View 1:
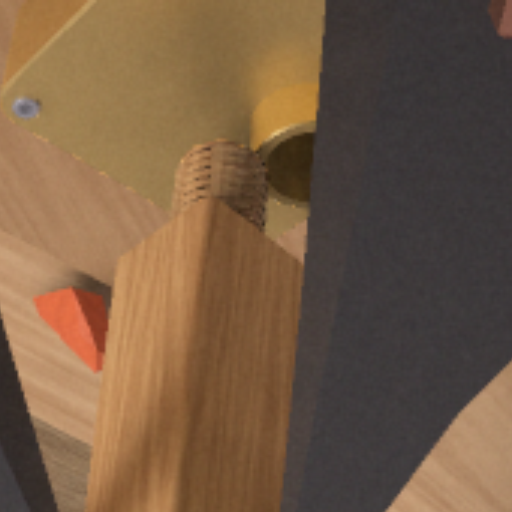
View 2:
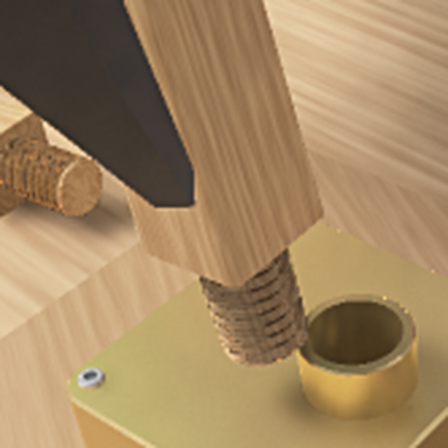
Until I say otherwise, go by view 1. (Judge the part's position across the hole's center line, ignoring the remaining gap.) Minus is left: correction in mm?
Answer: 15.7 mm
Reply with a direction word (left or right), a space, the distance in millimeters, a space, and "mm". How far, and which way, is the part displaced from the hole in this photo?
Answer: left 15.7 mm
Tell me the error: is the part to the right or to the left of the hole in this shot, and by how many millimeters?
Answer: To the left, 15.7 millimeters
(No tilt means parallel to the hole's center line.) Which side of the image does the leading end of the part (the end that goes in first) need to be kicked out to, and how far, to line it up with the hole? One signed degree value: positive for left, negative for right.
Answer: 5°
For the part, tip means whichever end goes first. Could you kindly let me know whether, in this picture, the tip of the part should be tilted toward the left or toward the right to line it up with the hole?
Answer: The tip should be tilted toward the left.
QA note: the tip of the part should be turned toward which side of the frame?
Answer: Left
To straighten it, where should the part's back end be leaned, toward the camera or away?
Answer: It should be leaned away from the camera.
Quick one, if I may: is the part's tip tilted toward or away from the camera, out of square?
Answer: Away
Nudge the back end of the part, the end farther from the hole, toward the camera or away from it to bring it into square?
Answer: Away from it
